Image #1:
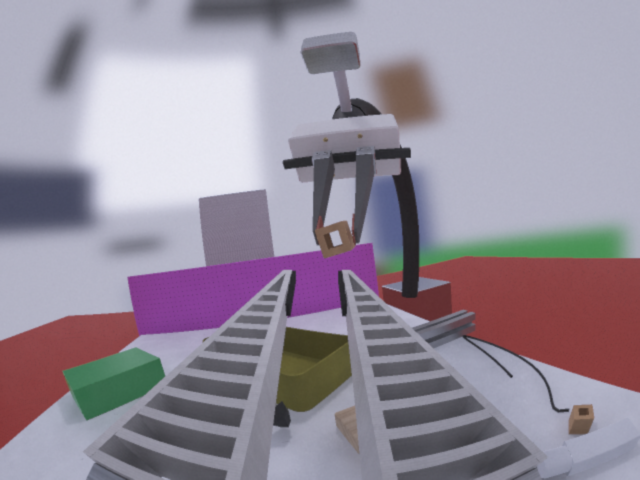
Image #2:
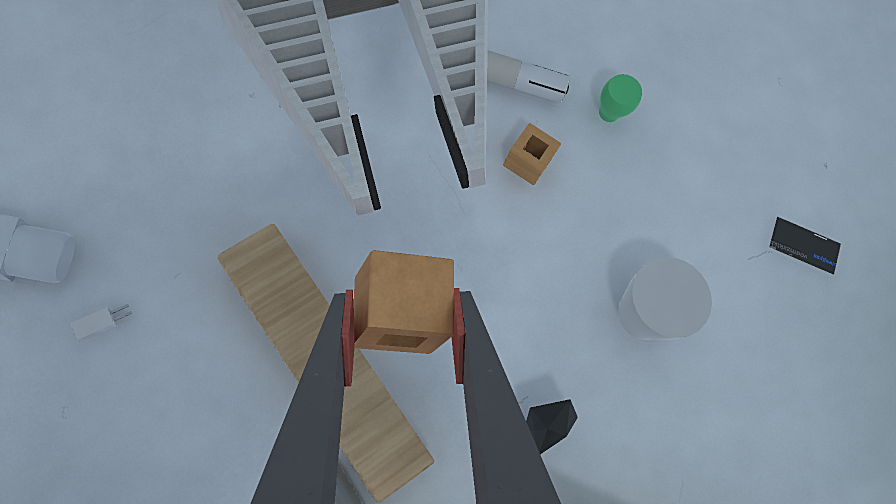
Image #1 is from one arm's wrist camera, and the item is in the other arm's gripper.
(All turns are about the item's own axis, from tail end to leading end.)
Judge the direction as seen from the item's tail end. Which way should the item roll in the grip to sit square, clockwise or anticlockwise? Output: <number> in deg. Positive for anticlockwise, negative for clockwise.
15
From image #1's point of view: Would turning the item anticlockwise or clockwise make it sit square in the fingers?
Clockwise
